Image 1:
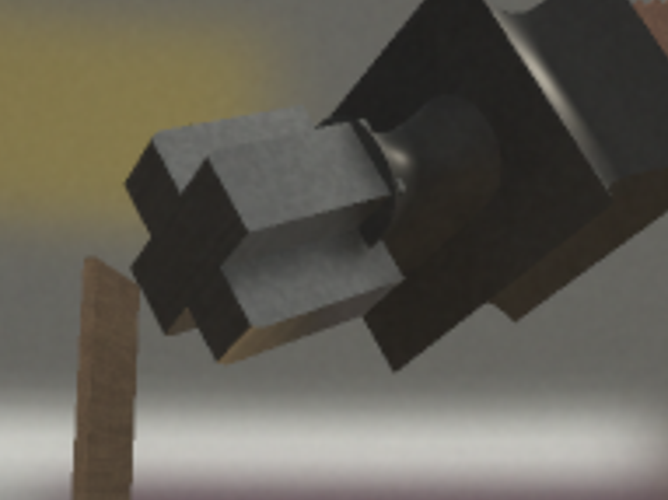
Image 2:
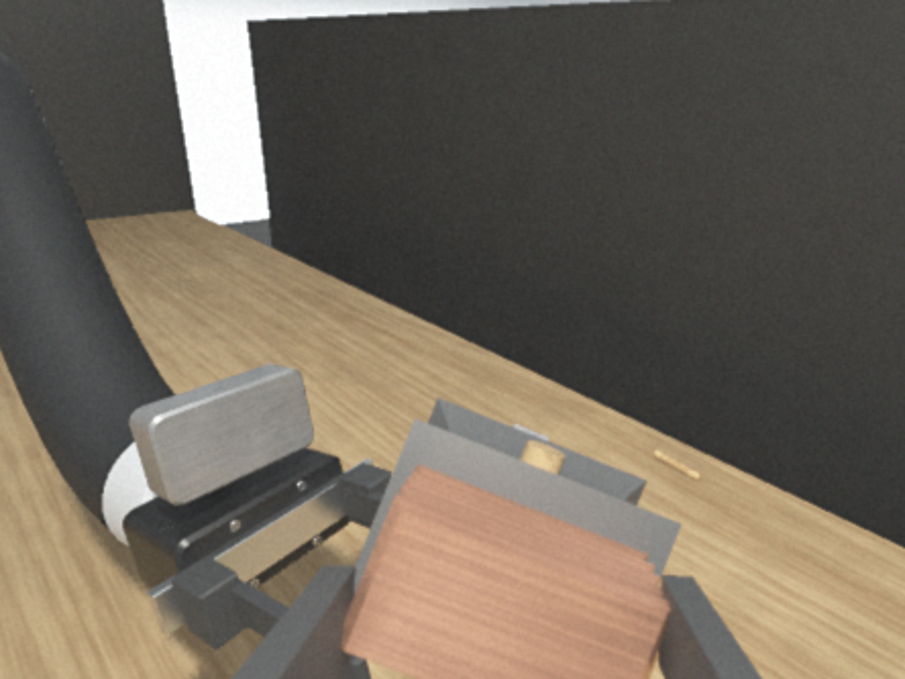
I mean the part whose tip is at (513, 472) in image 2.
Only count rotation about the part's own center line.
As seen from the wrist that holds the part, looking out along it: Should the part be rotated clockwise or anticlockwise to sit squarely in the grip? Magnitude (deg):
Anticlockwise, 19.5 degrees
